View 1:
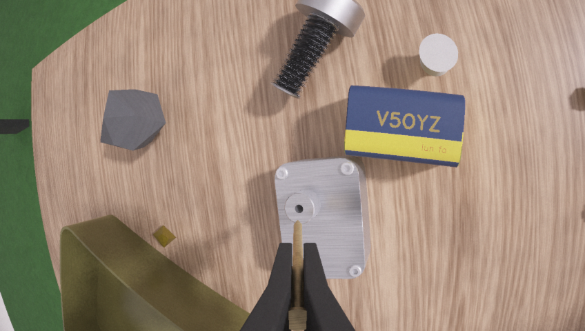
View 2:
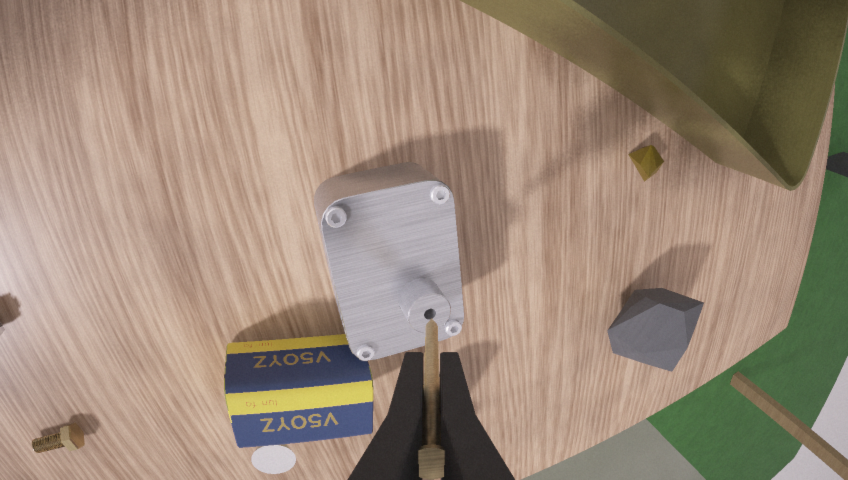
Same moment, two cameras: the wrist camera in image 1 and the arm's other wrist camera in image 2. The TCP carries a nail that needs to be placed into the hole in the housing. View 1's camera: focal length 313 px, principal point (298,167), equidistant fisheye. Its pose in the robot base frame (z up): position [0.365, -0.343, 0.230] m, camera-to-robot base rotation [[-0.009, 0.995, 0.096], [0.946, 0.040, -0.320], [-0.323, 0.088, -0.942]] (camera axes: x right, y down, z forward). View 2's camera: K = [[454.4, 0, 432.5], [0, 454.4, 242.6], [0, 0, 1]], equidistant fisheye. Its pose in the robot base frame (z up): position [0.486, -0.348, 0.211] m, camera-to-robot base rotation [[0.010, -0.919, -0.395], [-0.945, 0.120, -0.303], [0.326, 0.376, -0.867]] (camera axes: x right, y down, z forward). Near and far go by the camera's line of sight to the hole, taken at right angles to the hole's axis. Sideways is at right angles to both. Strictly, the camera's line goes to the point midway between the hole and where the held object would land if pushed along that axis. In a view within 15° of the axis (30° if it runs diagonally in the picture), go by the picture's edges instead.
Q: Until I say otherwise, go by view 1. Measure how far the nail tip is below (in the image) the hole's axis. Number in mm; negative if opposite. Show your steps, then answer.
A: Tip at (297,220), hole at (299,208)
Gap along the axis ≈ 8.7 mm
Pushed straight in, it lands at (303,216)
Its miss has a component of 7.0 px toward the bottom of the picture
Scale that way ≈ 1.92 px/mm
Offset = 7.0 / 1.92 = 3.6 mm
=> 3.6
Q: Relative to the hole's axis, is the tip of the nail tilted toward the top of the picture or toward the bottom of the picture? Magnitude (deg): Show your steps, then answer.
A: Tip at (297,220)
50 mm back along its center line: (297,280)
If it were straight, that would be at (249,256)
The difference has a component of 21.3 px toward the bottom of the picture
At about 2.7 px/mm, that's 21.3 / 2.7 = 7.9 mm
Its back end leans asin(7.9 / 50) = 9° that way, so its tip points toward the top of the picture
=> 9° up
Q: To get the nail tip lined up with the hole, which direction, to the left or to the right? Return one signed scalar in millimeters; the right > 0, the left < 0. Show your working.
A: Tip at (297,220), hole at (299,208)
Gap along the axis ≈ 8.7 mm
Pushed straight in, it lands at (303,216)
Its miss has a component of 4.4 px to the right
Scale that way ≈ 1.89 px/mm
Offset = 4.4 / 1.89 = 2.3 mm
=> -2.3
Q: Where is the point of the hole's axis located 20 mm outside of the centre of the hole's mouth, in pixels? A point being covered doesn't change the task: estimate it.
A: (284,218)
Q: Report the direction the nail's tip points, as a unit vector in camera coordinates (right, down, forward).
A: [0.00, -0.25, 0.97]
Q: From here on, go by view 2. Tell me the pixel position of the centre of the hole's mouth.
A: (430,314)
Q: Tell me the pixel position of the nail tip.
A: (431,319)
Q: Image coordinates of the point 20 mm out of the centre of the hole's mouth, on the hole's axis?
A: (450,346)
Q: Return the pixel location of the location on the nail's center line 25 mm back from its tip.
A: (431,355)
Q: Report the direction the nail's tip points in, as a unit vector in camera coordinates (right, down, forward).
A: [0.00, -0.25, 0.97]
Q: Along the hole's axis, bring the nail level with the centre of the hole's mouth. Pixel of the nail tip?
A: (423,306)
